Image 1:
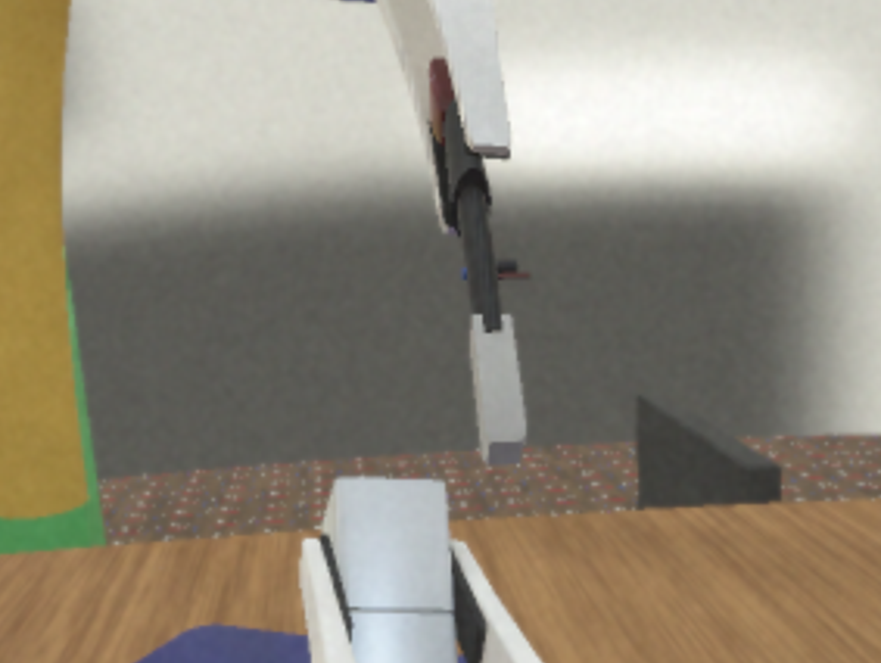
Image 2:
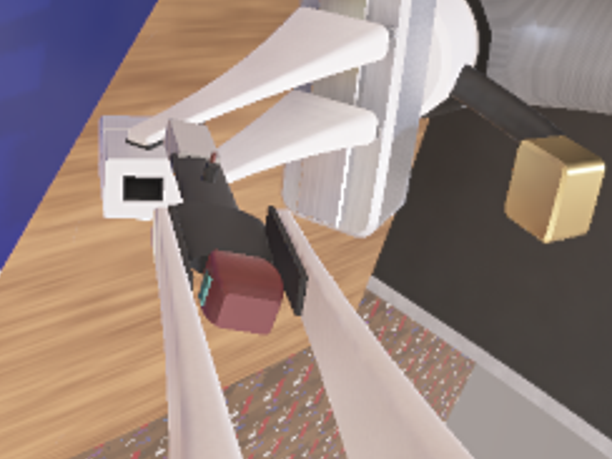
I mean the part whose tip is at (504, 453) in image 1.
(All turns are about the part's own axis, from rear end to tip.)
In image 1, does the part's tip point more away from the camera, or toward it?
Toward

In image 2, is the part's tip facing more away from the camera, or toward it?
Away

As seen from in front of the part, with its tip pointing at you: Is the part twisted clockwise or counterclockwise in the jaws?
Counterclockwise

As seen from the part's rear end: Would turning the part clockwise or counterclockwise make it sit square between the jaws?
Counterclockwise
